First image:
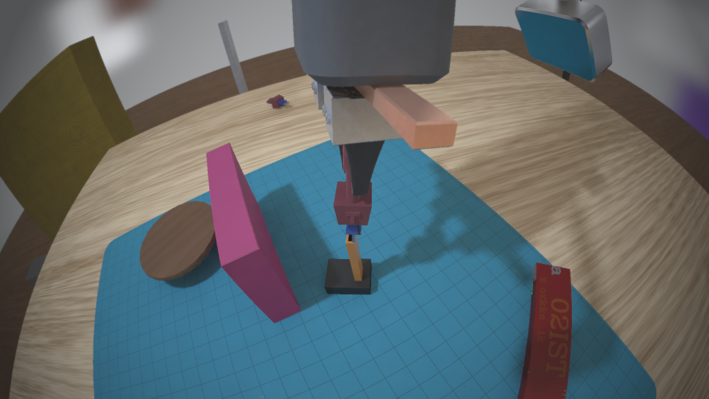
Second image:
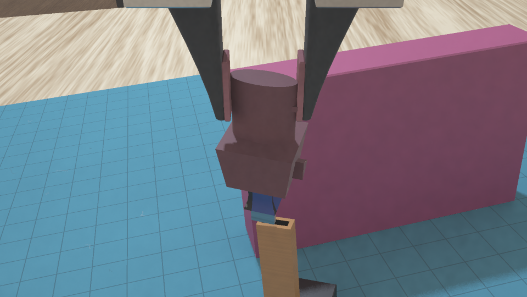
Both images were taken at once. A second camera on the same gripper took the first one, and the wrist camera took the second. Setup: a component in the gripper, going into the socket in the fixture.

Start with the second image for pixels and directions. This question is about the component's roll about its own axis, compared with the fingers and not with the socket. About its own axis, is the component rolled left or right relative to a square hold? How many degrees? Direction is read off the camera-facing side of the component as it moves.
17 deg left
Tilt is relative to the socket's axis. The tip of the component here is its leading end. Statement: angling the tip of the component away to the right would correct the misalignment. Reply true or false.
true
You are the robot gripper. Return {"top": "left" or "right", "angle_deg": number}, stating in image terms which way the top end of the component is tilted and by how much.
{"top": "right", "angle_deg": 4}
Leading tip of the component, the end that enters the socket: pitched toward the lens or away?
Away
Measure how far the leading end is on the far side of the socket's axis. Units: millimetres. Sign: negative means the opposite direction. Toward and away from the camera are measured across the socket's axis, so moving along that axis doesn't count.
-1.0
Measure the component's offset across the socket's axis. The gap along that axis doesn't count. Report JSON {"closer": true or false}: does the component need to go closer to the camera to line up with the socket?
{"closer": false}
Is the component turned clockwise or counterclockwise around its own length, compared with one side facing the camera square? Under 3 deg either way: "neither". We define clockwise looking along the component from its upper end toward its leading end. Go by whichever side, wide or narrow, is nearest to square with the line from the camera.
clockwise
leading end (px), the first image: (353, 238)
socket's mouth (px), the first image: (350, 235)
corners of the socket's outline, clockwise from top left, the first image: (349, 230), (353, 230), (352, 241), (348, 241)
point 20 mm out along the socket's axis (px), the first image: (345, 213)
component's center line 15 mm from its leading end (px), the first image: (353, 218)
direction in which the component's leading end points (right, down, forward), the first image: [0.00, 0.79, 0.62]
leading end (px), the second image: (263, 220)
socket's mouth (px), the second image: (275, 221)
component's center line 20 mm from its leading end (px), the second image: (263, 170)
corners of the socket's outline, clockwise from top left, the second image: (263, 217), (289, 221), (287, 226), (261, 222)
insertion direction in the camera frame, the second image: [0.08, 0.86, 0.50]
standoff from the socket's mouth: 1.6 mm
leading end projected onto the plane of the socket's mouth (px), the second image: (263, 225)
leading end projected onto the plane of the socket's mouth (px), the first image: (354, 239)
